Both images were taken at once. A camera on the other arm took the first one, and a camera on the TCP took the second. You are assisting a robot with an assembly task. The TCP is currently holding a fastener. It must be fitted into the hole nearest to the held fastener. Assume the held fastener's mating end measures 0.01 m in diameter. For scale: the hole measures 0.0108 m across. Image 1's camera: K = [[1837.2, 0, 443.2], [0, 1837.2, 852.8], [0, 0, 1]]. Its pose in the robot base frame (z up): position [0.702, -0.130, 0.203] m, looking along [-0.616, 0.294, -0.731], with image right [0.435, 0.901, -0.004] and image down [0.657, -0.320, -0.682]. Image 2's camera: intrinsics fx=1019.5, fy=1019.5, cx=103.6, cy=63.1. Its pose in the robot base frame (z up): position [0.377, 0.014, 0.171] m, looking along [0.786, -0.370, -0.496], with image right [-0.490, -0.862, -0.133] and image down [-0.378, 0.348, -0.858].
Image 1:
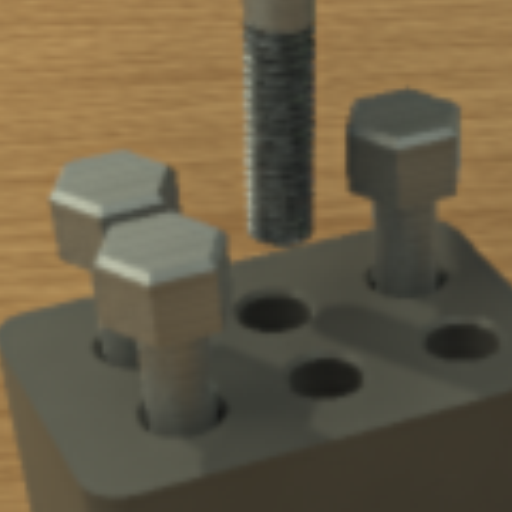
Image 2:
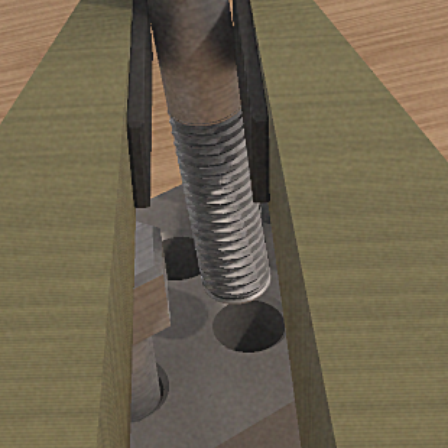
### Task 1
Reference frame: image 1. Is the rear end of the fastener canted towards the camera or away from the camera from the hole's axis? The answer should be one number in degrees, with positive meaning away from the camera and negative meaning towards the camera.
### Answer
0
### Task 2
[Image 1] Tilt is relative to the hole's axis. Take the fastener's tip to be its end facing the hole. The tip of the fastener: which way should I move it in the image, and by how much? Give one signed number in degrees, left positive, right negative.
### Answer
-4°
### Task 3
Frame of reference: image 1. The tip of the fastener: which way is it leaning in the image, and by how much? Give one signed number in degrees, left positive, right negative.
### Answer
4°
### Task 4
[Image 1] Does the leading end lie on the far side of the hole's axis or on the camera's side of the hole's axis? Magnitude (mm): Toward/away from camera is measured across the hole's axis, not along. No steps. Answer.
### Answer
far side, 2.8 mm
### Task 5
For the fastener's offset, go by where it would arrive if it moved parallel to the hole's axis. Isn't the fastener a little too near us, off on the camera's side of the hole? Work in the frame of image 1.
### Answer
No
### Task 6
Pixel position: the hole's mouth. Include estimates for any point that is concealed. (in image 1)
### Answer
(274, 309)
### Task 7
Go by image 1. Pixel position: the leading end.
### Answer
(280, 231)
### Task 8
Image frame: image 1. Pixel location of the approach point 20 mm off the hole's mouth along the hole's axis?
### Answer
(264, 181)
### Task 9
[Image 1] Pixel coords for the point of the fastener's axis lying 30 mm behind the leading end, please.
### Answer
(279, 20)
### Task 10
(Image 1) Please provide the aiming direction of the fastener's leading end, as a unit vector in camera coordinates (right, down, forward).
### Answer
[-0.06, 0.69, 0.73]
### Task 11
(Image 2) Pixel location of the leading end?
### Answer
(236, 281)
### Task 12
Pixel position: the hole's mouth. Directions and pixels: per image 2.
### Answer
(248, 321)
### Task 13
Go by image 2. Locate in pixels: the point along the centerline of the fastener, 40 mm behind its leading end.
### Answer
(194, 38)
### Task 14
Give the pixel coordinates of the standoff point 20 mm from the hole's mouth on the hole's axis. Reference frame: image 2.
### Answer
(239, 215)
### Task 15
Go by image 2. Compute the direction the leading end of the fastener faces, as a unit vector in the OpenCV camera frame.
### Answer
[0.19, 0.84, 0.50]
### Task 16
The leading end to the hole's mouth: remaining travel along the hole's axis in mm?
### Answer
10.8 mm
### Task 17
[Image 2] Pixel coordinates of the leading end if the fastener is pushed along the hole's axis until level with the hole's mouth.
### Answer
(241, 336)
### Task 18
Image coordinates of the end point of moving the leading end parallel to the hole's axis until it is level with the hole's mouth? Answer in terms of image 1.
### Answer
(285, 299)
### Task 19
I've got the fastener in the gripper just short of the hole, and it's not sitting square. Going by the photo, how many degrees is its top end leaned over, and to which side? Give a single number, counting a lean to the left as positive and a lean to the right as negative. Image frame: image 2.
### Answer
3°
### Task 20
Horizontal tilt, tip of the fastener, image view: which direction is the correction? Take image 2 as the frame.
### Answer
Left
